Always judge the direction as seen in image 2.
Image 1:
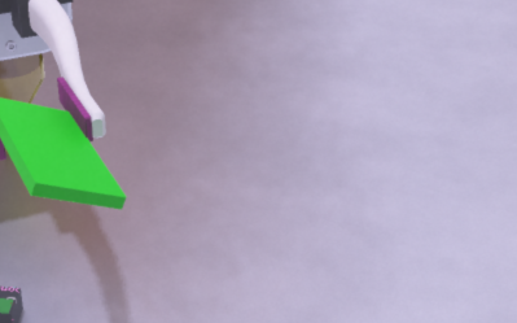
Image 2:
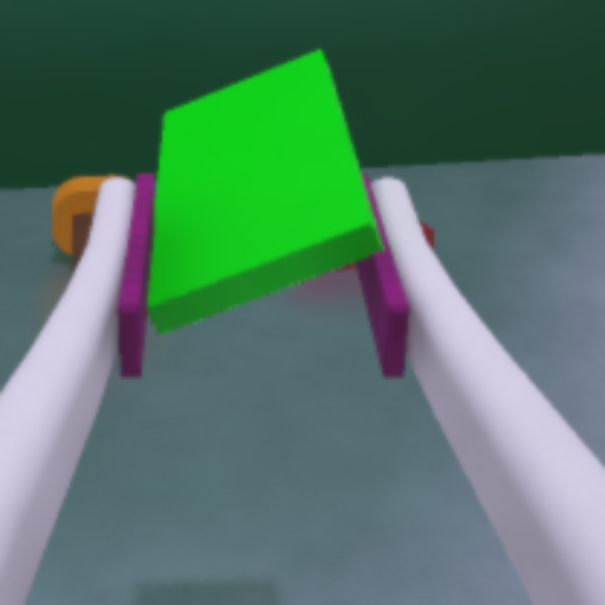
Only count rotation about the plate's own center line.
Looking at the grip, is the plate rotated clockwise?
no
